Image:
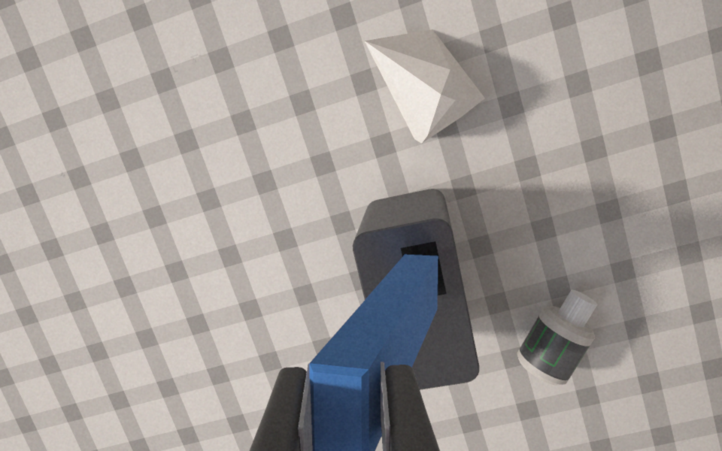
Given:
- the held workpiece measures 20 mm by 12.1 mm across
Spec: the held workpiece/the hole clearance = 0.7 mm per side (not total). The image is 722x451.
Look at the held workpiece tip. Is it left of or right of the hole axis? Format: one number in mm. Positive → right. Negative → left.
-0.9
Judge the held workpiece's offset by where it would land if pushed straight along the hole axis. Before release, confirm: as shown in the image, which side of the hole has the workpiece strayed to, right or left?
Left
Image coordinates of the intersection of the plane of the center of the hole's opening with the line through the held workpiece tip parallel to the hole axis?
(421, 274)
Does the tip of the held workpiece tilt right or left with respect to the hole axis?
right
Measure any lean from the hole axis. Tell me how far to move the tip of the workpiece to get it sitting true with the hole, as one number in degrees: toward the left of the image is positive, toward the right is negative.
9°
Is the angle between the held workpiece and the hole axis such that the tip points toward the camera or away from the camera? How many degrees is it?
5 deg away
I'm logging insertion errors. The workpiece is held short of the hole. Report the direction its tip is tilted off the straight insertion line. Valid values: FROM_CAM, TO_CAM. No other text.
FROM_CAM
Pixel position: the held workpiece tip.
(421, 281)
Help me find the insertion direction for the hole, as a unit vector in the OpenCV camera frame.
[0.11, -0.24, 0.97]
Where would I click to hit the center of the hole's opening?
(423, 271)
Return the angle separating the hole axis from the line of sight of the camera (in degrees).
18
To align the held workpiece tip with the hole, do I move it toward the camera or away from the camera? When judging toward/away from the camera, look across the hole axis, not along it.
toward
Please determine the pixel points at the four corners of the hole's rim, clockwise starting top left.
(400, 247), (435, 241), (446, 294), (411, 300)
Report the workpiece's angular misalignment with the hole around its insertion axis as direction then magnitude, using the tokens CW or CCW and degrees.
CW 12
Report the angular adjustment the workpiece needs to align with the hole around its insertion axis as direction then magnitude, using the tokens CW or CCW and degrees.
CCW 12
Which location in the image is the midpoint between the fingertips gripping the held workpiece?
(347, 394)
